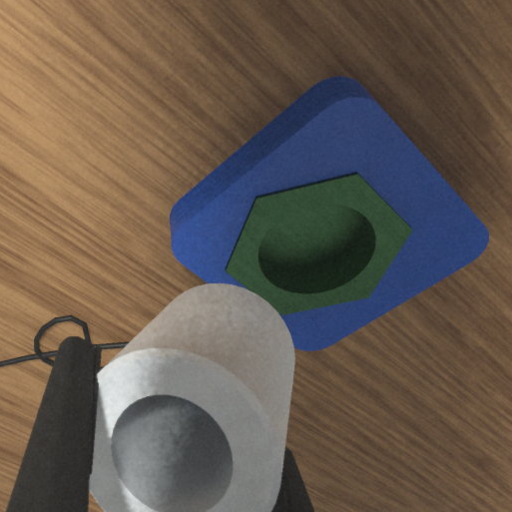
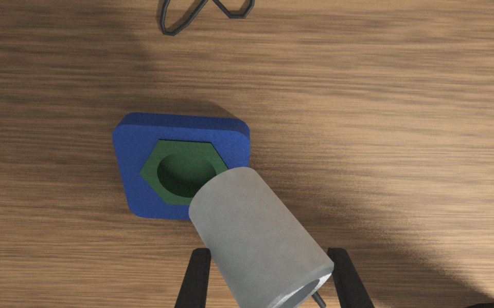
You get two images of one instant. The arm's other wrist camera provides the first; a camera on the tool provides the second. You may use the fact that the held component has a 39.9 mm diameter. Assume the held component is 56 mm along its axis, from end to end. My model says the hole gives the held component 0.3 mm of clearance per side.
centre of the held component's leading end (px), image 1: (221, 353)
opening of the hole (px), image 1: (316, 251)
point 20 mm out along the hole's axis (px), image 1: (332, 291)
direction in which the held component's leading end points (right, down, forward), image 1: [0.31, -0.09, 0.95]
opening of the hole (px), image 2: (187, 176)
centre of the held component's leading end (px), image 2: (225, 197)
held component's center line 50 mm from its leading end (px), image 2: (287, 286)
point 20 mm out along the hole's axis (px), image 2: (181, 196)
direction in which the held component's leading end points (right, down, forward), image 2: [-0.53, -0.61, 0.58]
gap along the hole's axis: 46 mm
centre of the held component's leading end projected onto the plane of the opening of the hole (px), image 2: (230, 146)
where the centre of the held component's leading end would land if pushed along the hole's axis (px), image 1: (206, 250)
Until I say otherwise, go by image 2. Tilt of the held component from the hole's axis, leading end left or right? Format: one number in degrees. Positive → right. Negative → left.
-34
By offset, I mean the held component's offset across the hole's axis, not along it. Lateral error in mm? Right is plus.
24 mm
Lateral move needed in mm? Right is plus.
-24 mm
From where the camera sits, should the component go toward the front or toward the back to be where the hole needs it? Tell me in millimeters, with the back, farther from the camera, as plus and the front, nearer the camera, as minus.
+30 mm
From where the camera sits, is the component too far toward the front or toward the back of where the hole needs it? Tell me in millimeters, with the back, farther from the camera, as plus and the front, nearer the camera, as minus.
-30 mm
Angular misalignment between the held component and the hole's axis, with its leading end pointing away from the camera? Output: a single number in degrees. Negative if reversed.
-3
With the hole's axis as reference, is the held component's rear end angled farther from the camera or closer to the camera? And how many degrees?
farther, 3°
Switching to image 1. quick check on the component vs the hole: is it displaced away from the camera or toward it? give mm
toward the camera, 13 mm
